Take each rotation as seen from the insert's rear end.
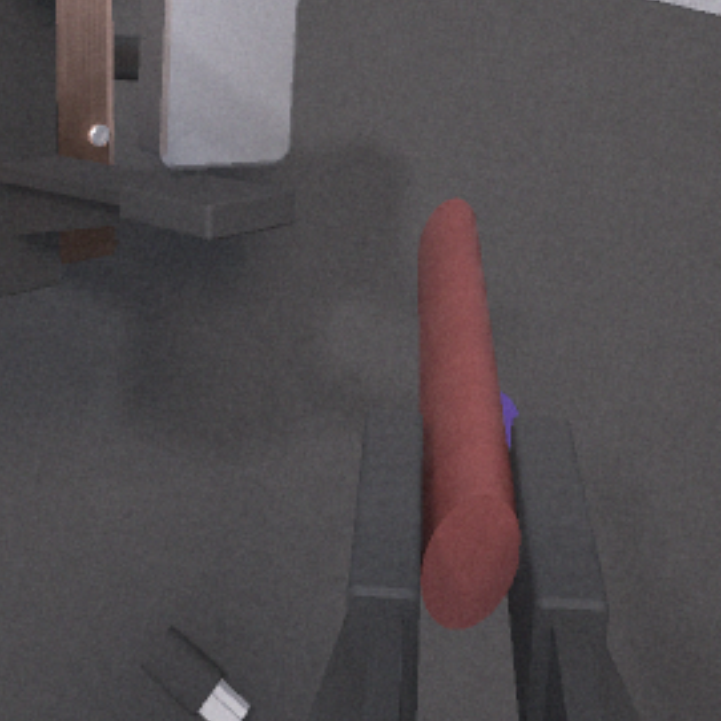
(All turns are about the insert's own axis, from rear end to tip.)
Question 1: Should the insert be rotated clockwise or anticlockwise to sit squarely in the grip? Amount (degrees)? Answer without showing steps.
Anticlockwise, 12°
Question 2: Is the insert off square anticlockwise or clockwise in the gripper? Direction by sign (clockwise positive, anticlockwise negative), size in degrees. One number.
12
